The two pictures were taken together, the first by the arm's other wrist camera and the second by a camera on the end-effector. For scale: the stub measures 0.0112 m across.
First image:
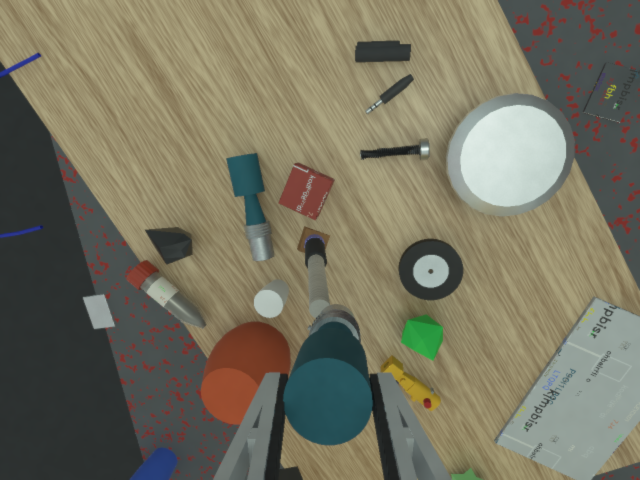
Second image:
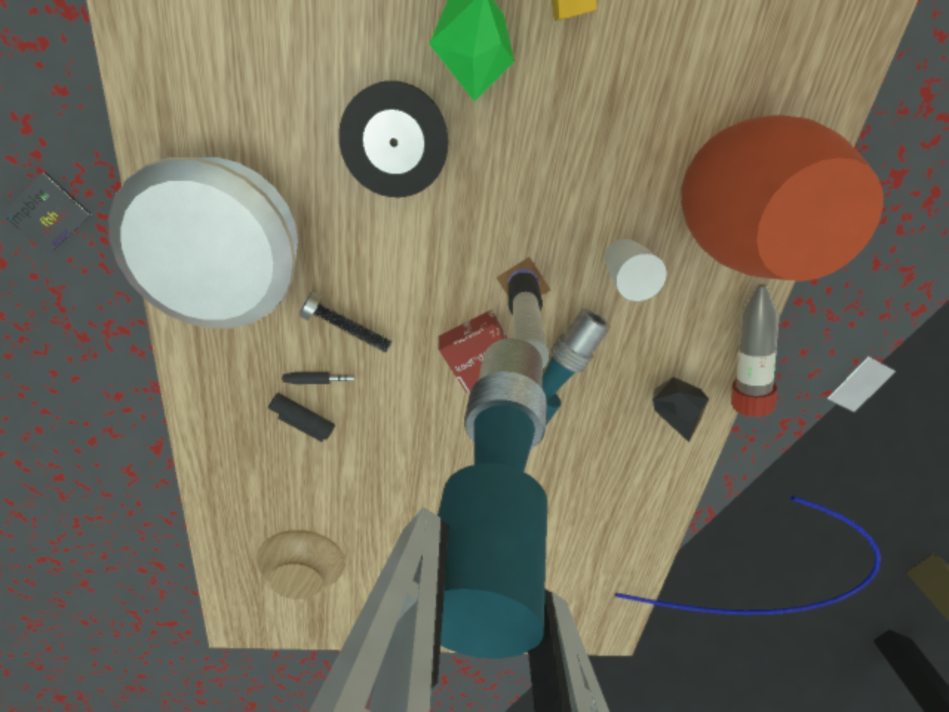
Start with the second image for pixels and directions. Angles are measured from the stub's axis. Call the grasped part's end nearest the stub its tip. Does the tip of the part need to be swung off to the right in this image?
No.

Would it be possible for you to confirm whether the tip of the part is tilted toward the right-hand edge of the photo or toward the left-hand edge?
It is tilted toward the right-hand edge.

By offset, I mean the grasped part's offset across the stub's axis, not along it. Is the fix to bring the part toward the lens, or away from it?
Away from the lens, 4 mm.

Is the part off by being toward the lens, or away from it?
Toward the lens, 4 mm.

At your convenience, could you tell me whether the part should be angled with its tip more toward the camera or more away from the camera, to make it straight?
Away

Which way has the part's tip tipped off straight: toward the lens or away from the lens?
Toward the lens, by 15°.

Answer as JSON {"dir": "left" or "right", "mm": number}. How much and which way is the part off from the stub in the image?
{"dir": "left", "mm": 6}

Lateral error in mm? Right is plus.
-6 mm

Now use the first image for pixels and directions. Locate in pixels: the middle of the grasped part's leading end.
[336, 322]

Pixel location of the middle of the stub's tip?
[319, 309]

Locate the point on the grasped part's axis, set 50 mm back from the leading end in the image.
[332, 359]

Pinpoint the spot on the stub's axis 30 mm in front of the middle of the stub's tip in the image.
[322, 341]

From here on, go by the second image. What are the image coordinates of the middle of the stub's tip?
[531, 356]

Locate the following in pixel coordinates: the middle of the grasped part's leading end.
[512, 362]

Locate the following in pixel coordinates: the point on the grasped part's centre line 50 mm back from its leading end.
[495, 492]

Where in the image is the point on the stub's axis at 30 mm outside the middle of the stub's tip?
[536, 393]

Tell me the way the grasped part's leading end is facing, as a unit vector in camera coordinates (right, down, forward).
[0.13, -0.59, 0.80]

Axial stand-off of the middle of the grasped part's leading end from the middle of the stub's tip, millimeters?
16 mm

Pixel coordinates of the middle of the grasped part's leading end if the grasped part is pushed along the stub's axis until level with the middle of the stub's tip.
[512, 345]

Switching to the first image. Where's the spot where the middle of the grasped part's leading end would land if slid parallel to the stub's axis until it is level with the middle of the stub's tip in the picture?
[334, 307]

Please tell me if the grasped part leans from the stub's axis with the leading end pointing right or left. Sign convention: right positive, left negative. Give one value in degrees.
5
